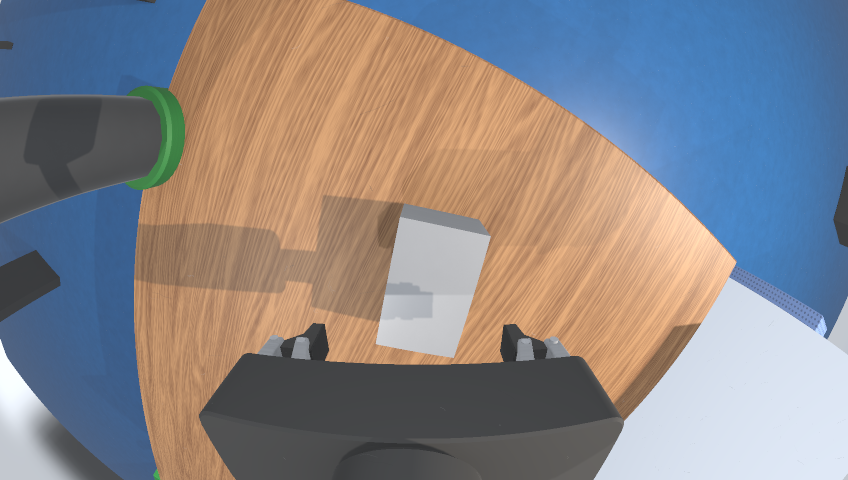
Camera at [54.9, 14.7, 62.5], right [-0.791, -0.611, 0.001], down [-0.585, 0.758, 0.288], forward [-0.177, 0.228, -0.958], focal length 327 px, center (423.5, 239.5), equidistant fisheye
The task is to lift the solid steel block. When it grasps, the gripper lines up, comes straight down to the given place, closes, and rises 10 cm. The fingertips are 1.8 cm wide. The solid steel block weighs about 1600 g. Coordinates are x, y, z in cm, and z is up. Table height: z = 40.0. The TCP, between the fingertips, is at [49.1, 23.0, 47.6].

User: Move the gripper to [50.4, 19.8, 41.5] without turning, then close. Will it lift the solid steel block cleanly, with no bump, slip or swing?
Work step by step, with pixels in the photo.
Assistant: Open fingertips: [358, 246] and [499, 246]
Their height above the table: 1.5 cm
Way in: clear.
The fingers overlap it by 2.8 cm from their tips.
Width at the pads: 5.7 cm
Once gripped, the pads press on it about 10° from head-on.
Weight: about 1600 g
Center of mass: [428, 280], 2.3 cm horizontally from the middle of where it's gripped
That's more twist than the pads can resist.
Answer: No

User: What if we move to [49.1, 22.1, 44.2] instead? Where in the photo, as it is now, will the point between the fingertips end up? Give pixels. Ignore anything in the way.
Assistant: [423, 300]

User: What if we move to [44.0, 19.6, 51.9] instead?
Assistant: [545, 393]

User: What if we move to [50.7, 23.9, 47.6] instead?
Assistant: [380, 335]

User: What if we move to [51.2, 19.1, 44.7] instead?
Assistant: [427, 246]

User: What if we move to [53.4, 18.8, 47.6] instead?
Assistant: [394, 233]

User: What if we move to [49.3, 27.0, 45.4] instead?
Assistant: [374, 357]
